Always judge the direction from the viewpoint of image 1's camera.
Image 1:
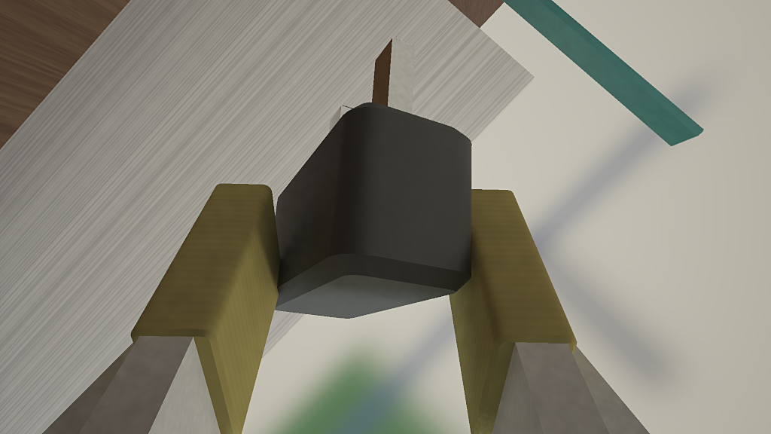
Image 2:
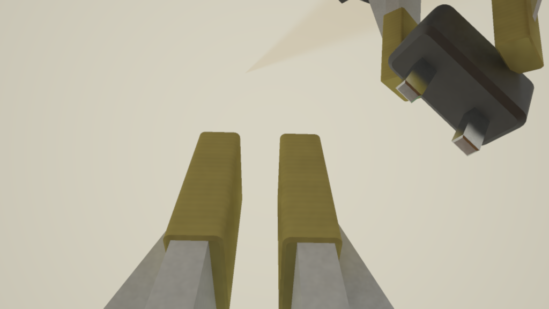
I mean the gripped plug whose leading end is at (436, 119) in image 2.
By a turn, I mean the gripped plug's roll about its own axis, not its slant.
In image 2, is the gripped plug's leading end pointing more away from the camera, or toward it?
toward
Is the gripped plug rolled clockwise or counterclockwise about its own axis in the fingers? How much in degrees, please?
25 degrees clockwise
